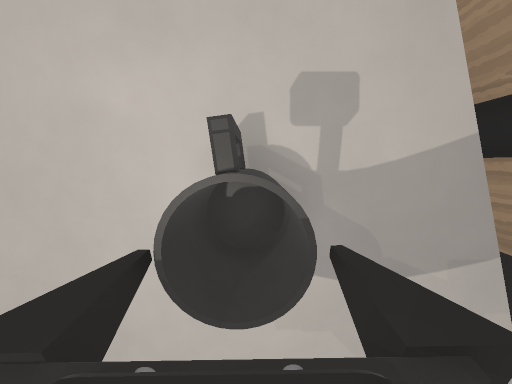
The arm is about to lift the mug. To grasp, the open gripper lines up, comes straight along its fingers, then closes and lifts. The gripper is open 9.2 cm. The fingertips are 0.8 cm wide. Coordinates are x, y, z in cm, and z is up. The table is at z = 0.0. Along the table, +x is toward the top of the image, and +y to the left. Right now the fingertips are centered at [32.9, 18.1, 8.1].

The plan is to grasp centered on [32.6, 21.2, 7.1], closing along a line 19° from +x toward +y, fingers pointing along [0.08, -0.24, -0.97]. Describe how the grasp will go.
It slips out as the fingers close.
